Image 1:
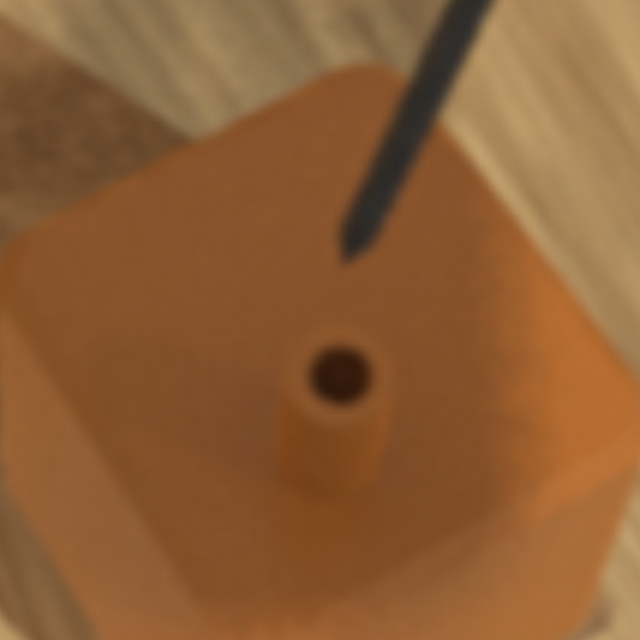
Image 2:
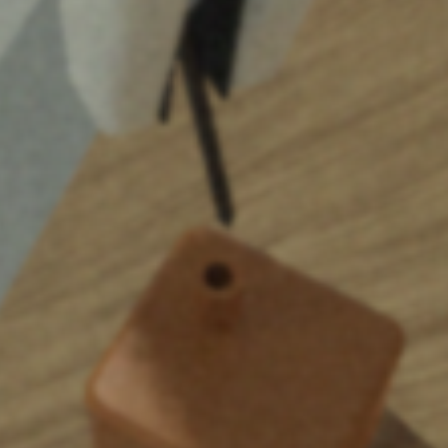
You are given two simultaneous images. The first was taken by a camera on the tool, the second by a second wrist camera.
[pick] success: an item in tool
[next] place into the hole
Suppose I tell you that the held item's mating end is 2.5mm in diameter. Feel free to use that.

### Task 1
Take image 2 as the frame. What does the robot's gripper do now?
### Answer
Swing the item's rear end 7.5 deg to the right and 4.0 deg further from the camera, pivoting on its tip. Move the item 1.0 mm to the left. Then slide it straight in.
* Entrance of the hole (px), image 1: (340, 375)
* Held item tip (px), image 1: (344, 262)
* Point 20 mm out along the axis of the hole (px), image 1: (365, 227)
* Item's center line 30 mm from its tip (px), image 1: (467, 8)
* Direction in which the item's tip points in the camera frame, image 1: [-0.21, 0.55, 0.81]
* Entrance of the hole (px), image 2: (217, 276)
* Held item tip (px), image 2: (228, 228)
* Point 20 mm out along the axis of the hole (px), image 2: (222, 207)
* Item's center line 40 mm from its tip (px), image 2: (193, 76)
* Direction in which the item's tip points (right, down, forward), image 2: [0.21, 0.50, 0.84]
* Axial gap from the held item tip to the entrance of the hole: 14.6 mm
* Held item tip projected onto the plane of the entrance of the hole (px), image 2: (225, 276)
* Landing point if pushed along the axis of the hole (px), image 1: (327, 367)

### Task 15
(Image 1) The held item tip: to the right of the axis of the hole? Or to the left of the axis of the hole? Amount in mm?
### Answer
Left, 0.9 mm
